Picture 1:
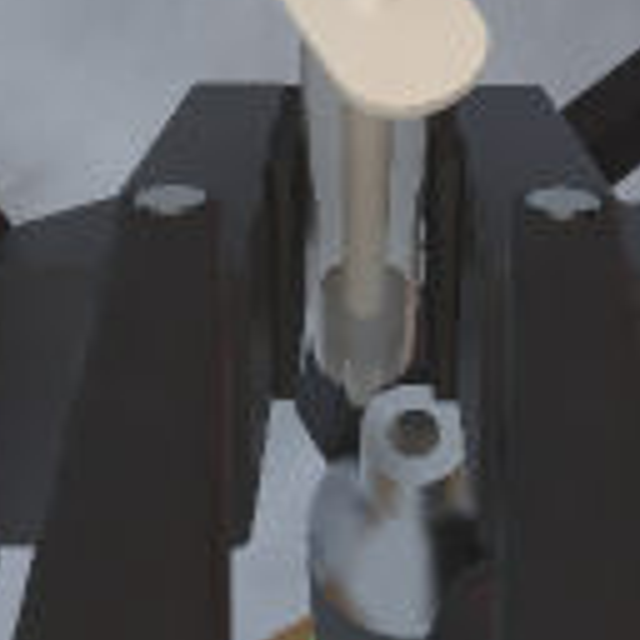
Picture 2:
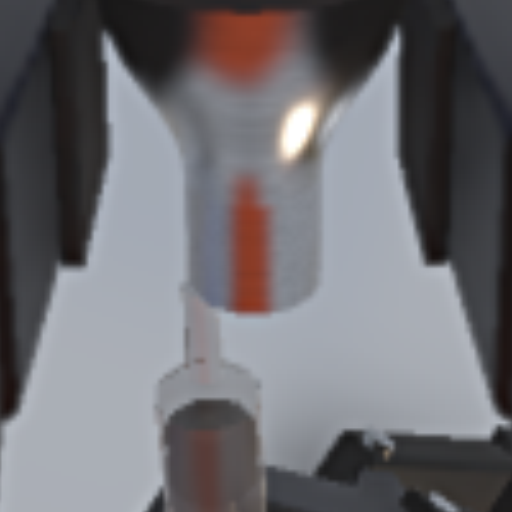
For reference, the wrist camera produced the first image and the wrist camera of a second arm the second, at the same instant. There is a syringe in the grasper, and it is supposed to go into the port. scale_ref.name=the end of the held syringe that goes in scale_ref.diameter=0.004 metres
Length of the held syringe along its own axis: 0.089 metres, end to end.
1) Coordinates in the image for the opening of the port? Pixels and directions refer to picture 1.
[414, 433]

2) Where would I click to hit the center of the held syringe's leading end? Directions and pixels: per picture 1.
[362, 395]

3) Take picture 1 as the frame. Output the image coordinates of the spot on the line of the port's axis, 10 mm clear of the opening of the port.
[417, 396]

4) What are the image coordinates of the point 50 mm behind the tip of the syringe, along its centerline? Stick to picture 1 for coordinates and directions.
[366, 166]

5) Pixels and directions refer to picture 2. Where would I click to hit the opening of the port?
[254, 273]

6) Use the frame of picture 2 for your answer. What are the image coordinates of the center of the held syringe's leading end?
[198, 286]

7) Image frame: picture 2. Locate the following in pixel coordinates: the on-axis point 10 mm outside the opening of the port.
[254, 357]

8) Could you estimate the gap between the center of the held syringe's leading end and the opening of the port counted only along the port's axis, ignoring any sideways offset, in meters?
0.0043 m

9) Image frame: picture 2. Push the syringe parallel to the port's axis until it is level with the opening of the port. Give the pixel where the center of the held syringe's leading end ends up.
[197, 250]

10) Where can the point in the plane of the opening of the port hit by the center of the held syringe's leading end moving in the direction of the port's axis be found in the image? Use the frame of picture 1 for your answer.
[362, 411]

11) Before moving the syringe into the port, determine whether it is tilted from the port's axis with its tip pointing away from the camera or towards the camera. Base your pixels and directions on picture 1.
Away

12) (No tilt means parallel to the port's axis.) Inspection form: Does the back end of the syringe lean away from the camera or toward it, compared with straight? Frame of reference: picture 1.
The back end leans 2° toward the camera.

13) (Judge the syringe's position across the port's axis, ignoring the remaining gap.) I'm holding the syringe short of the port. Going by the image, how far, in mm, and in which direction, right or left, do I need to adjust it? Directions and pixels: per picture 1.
6.3 mm, right

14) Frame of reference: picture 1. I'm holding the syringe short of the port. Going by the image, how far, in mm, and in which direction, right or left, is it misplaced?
6.3 mm, left

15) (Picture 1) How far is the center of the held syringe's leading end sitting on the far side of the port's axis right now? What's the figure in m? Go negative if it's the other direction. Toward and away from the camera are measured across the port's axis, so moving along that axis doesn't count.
+0.0025

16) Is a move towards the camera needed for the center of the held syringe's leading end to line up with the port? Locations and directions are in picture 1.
Yes

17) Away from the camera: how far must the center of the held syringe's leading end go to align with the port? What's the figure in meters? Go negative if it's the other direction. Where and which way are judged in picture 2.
-0.0041

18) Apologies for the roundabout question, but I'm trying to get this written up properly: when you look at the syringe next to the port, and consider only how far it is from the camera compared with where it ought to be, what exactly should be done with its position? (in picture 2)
Move it closer to the camera
